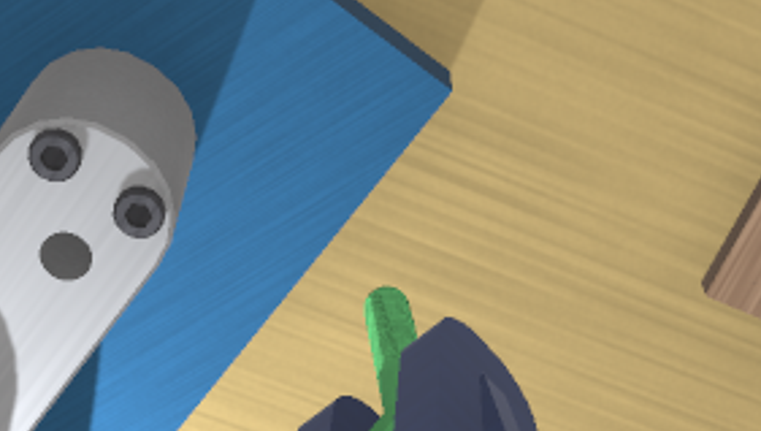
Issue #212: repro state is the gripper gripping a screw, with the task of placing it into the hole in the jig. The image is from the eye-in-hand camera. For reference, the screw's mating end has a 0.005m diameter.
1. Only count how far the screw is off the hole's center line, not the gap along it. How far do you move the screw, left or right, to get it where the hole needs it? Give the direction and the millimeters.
34.3 mm left

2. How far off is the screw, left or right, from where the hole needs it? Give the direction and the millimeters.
34.3 mm right

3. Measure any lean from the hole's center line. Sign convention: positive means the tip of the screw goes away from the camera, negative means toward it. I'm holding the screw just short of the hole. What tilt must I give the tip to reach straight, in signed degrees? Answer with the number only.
-5

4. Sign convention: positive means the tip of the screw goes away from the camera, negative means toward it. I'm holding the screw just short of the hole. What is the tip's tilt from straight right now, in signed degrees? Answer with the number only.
5

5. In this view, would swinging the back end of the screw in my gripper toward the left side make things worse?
No
